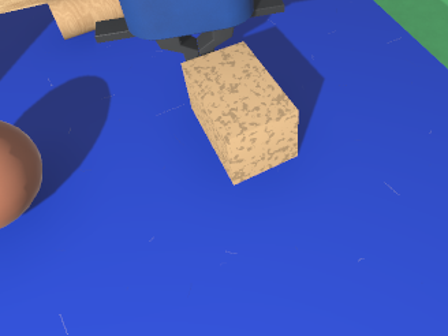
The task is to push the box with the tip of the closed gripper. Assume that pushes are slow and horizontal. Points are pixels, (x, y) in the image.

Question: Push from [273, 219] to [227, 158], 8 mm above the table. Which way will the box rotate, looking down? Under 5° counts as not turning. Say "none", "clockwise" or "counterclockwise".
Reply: clockwise
